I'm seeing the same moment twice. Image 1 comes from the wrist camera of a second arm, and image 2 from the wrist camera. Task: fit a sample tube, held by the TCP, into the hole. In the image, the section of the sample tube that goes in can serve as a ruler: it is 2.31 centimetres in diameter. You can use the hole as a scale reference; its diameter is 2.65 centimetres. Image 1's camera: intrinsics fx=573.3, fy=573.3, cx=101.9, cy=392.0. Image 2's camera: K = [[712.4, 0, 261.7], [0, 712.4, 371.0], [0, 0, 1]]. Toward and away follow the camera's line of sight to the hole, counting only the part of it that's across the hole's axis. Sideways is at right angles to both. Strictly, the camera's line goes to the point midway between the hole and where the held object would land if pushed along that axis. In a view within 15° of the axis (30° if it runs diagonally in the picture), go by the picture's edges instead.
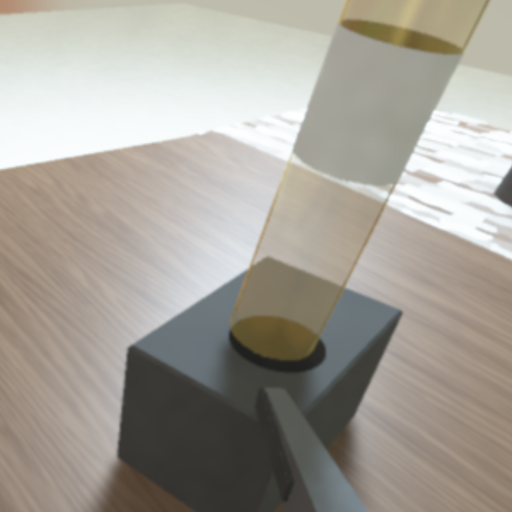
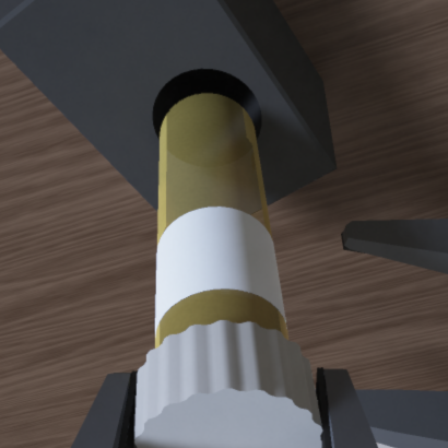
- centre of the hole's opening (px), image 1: (276, 342)
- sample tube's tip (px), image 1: (270, 335)
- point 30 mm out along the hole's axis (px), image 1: (308, 241)
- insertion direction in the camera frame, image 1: [-0.05, 0.75, 0.66]
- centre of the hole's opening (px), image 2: (207, 120)
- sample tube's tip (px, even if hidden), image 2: (207, 137)
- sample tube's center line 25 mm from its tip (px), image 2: (211, 194)
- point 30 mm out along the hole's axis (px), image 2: (204, 198)
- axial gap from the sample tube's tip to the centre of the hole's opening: 2.8 mm
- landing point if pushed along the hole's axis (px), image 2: (208, 130)
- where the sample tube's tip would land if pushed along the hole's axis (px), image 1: (267, 343)
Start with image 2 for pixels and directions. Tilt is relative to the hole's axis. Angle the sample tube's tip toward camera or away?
toward
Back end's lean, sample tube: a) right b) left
a
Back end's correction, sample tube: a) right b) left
b
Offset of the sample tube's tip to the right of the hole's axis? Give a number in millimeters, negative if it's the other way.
0.3
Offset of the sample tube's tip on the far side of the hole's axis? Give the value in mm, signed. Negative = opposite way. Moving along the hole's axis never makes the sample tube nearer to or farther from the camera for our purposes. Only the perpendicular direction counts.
2.7
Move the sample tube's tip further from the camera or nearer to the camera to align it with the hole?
nearer
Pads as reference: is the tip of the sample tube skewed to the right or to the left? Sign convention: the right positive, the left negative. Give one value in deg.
-4.4
